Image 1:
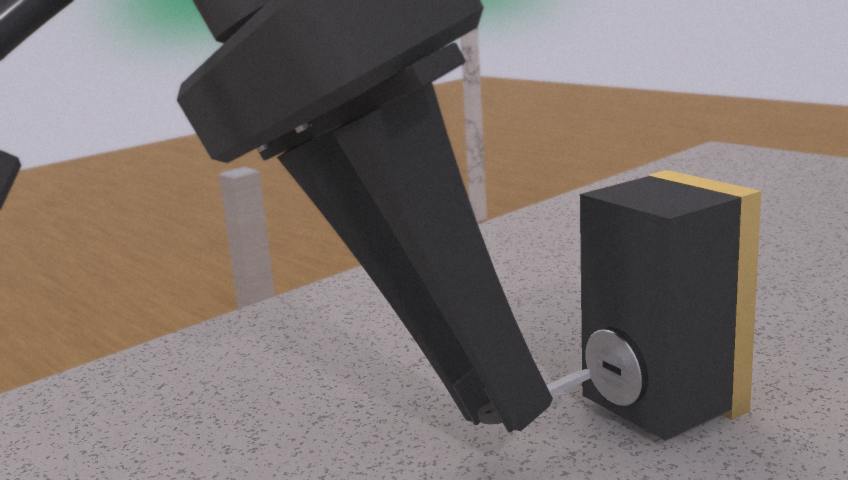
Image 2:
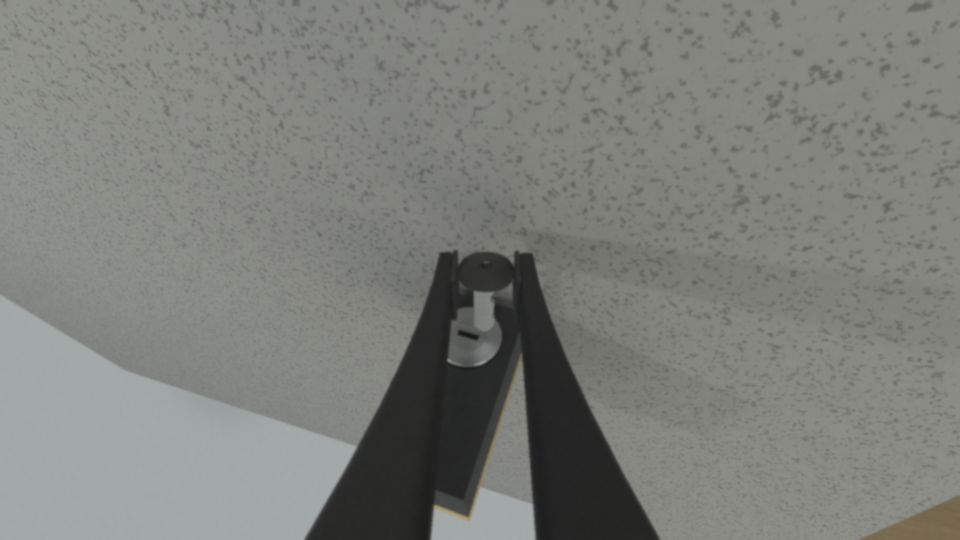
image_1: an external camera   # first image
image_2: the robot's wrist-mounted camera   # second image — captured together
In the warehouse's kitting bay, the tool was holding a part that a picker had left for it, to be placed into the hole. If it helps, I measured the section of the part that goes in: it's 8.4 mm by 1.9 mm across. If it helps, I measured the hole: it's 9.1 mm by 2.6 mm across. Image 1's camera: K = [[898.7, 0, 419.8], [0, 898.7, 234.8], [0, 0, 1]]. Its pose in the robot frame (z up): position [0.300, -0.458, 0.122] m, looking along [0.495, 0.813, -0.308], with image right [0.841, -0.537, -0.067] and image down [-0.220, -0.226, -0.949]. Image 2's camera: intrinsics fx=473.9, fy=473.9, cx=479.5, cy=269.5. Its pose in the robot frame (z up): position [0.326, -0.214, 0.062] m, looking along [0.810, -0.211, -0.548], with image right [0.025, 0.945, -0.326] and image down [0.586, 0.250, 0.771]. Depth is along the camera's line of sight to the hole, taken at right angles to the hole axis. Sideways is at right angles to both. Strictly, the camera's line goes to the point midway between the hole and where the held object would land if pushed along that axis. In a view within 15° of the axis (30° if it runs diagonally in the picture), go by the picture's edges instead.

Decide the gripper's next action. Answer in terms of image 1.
Tilt the part's rear end 2° toward the top of the picture and 2° nearer to the camera, pivoting on its tip. Twist it 18° clockwise, as seen from its rear end. Move the part 1.7 mm toward the bottom of the picture and 6.8 mm nearer to the camera. Then guide it straight in.
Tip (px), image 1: [588, 371]
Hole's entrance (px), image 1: [611, 368]
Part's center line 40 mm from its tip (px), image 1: [496, 413]
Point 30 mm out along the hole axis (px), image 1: [544, 395]
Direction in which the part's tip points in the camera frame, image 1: [0.84, -0.27, 0.47]
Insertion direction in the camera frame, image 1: [0.84, -0.22, 0.49]
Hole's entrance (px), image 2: [468, 335]
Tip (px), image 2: [485, 328]
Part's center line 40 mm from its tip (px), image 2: [486, 265]
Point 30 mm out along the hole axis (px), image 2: [464, 295]
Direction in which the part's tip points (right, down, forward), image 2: [0.00, 0.62, 0.78]
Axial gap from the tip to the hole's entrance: 4.8 mm
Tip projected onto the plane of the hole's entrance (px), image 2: [485, 334]
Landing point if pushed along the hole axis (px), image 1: [598, 367]
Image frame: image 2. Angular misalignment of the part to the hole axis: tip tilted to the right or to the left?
Left
